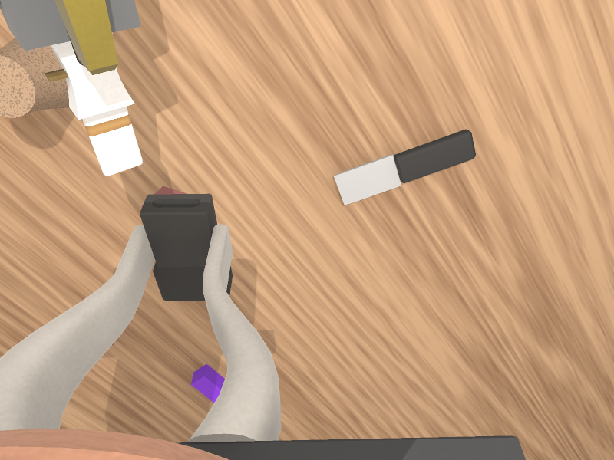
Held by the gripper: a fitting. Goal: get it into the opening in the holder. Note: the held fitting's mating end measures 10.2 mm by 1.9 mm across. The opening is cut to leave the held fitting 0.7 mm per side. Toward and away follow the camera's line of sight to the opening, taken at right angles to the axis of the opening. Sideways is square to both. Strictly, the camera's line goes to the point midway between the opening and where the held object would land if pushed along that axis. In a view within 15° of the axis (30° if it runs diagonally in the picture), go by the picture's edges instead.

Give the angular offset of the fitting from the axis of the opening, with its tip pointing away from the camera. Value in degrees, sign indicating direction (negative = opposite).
0.0
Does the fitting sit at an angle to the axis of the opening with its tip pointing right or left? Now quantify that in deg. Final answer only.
0.0°
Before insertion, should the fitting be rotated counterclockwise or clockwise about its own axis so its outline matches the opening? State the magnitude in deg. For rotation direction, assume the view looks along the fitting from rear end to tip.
Clockwise, 35.6°
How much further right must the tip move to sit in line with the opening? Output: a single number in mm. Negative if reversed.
9.4
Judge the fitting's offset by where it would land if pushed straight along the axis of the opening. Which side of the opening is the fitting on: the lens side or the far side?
the far side
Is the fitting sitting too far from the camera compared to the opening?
Yes
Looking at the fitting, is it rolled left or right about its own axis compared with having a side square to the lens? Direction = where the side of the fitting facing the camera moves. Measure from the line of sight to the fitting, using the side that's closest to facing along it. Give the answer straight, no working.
Right
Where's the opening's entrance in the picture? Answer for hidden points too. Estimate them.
(176, 203)
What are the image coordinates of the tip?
(123, 168)
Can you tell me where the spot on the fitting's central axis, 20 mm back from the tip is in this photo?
(98, 94)
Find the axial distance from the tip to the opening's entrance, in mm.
2.4 mm
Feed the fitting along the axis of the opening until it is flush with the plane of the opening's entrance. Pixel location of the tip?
(126, 176)
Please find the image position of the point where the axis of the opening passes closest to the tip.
(174, 195)
